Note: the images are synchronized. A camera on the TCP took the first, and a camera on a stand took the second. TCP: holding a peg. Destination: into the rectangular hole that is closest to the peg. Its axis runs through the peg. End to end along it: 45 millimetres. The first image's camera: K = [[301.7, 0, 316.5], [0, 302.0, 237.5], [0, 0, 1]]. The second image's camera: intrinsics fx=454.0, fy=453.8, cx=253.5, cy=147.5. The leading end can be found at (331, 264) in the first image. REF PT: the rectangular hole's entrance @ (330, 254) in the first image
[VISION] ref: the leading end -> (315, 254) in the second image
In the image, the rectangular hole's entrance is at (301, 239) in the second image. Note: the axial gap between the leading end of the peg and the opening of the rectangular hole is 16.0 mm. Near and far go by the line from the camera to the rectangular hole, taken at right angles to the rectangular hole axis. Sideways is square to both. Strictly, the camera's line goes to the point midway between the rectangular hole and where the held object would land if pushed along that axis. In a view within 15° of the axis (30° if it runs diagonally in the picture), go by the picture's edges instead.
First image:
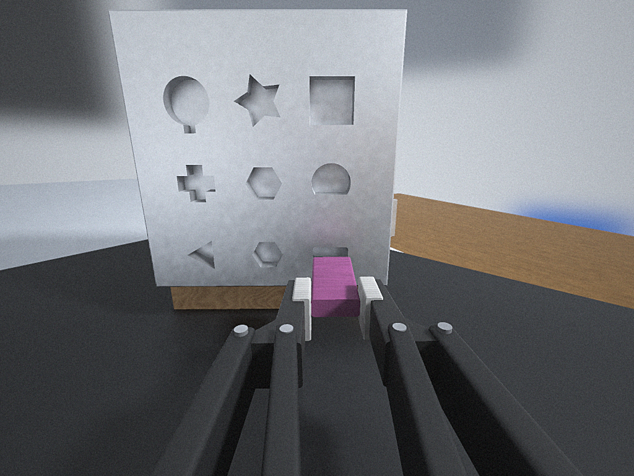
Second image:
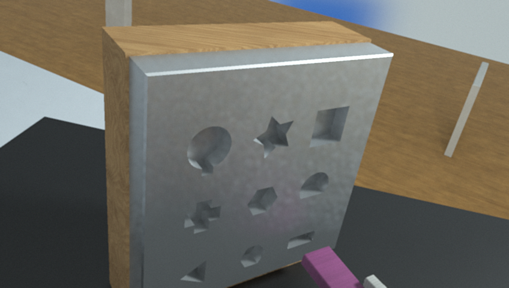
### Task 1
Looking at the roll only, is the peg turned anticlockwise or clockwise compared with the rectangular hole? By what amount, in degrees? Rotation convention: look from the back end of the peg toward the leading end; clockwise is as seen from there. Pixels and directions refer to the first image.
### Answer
0.5 deg anticlockwise
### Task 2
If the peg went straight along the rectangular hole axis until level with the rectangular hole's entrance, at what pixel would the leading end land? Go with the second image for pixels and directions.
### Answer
(301, 239)
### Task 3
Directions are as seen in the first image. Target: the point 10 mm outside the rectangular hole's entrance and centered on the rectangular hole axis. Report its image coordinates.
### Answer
(331, 260)
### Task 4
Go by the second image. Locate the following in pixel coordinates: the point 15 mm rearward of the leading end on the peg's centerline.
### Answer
(328, 271)
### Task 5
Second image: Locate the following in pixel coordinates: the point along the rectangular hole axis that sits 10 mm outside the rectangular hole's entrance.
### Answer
(309, 248)
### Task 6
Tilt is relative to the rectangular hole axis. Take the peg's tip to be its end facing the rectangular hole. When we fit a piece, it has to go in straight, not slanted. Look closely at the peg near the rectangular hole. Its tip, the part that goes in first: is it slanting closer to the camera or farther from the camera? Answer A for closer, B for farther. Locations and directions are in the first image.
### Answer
A
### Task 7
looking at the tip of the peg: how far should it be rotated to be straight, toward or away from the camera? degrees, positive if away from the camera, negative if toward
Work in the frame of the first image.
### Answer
+4.4°
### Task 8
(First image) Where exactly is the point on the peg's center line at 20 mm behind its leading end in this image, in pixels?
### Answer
(333, 281)
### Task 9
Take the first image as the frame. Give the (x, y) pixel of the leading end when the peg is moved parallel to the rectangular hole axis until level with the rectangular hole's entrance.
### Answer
(330, 254)
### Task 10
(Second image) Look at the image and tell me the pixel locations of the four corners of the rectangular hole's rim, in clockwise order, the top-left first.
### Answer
(289, 238), (315, 230), (312, 240), (287, 249)
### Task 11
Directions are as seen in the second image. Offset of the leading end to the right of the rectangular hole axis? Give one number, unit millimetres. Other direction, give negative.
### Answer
0
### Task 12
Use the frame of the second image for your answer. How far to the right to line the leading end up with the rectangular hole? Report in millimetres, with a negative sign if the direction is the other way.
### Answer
0
